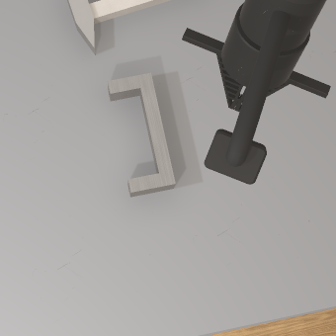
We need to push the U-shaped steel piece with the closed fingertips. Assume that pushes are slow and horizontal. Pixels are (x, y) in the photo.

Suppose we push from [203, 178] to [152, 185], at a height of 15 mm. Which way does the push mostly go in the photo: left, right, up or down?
left

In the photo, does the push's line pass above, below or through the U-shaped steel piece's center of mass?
Below it

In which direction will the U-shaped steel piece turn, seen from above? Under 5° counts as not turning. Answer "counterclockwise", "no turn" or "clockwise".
clockwise
